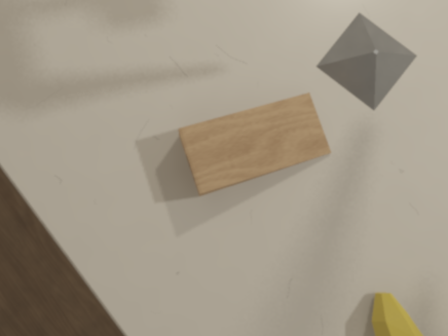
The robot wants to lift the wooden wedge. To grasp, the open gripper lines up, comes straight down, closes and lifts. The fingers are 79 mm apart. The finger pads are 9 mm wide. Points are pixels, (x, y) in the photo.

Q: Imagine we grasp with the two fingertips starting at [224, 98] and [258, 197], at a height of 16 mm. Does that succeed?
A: Yes
